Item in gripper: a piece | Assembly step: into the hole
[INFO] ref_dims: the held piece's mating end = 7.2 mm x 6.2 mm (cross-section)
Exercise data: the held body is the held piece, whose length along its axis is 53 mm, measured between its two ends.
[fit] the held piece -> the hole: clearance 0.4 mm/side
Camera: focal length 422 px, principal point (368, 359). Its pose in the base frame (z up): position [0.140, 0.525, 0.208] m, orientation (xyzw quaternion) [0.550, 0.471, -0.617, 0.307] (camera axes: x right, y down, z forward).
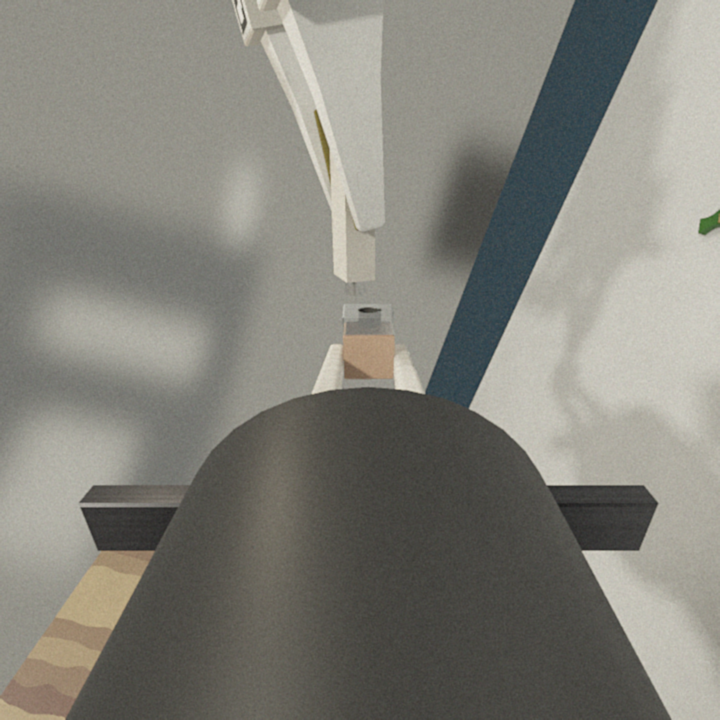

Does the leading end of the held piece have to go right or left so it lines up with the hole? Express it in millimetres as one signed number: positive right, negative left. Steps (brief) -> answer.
Tip at (354, 293), hole at (368, 309)
Gap along the axis ≈ 7.0 mm
Pushed straight in, it lands at (354, 312)
Its miss has a component of 13.9 px left
Scale that way ≈ 2.84 px/mm
Offset = 13.9 / 2.84 = 4.9 mm
Answer: +4.9
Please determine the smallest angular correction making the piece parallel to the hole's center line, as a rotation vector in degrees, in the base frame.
[0, 0, 0]
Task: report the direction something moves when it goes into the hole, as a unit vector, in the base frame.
[0.67, -0.71, -0.24]
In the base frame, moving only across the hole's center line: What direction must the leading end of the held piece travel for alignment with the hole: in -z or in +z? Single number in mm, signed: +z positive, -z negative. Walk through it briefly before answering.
Move right ≈ 4.9 mm, along [-0.22, 0.13, -0.97]
Move away from the camera ≈ 3.4 mm, along [-0.71, -0.70, 0.07]
z: 4.9 × -0.97 + 3.4 × 0.07 = -4.5 mm
Answer: -4.5
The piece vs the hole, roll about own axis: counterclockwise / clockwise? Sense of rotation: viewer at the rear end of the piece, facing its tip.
Counterclockwise
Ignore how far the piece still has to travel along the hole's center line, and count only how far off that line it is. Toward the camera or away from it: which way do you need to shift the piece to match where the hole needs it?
Away
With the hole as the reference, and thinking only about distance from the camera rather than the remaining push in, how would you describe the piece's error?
Closer to the camera than the target
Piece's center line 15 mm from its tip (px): (353, 248)
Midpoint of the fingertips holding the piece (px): (359, 224)
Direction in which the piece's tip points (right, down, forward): [0.00, 0.92, 0.40]
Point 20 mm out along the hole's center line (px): (368, 252)
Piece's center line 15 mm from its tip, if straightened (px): (353, 248)
